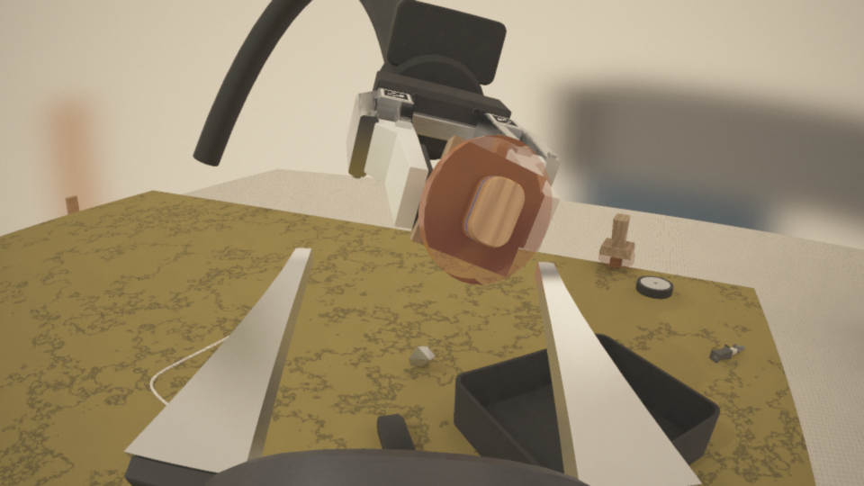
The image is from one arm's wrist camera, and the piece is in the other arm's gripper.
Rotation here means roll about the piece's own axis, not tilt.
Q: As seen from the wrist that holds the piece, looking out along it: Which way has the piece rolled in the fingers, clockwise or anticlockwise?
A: Anticlockwise

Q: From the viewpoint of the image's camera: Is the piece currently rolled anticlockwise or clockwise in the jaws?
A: Clockwise

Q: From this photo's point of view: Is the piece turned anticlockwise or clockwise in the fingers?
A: Clockwise

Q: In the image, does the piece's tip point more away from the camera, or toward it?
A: Toward
